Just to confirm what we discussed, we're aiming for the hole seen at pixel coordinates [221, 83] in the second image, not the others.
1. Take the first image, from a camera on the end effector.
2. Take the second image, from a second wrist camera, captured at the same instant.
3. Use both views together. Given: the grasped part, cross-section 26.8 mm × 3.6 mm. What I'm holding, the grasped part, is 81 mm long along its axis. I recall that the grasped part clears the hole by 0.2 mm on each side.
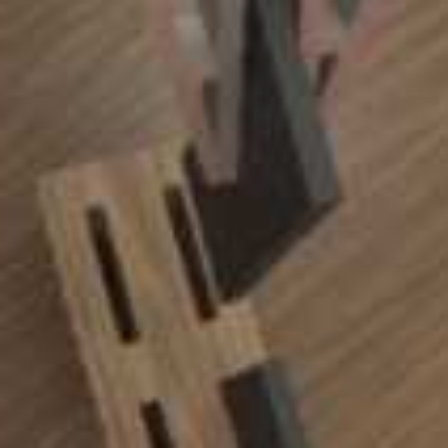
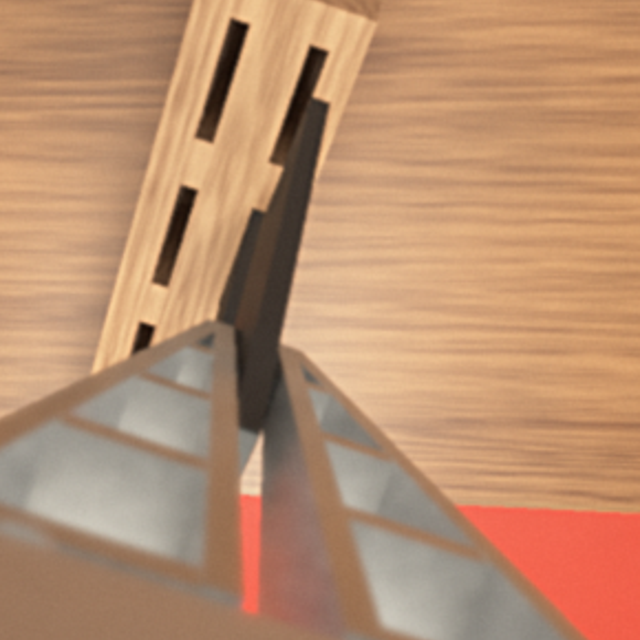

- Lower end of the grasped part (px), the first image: (210, 230)
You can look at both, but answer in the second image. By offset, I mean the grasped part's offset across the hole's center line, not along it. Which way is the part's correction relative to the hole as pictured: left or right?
Left
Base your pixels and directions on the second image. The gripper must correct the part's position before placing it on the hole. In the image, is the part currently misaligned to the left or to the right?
To the right
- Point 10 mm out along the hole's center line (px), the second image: (212, 108)
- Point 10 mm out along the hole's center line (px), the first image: (113, 265)
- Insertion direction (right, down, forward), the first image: [-0.22, 0.16, 0.96]
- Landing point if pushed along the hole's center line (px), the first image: (199, 249)
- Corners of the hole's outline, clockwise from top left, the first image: (82, 208), (102, 203), (141, 340), (121, 346)
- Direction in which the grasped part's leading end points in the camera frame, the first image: [-0.22, 0.16, 0.96]
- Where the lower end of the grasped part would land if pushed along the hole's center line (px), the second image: (307, 111)
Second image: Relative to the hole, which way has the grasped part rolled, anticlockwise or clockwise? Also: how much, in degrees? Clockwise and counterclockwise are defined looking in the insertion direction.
1° clockwise
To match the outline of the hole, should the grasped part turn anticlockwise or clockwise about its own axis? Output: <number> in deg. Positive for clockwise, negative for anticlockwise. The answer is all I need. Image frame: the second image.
-1
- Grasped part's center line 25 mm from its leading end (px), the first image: (227, 199)
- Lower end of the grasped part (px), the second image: (296, 161)
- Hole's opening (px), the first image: (111, 274)
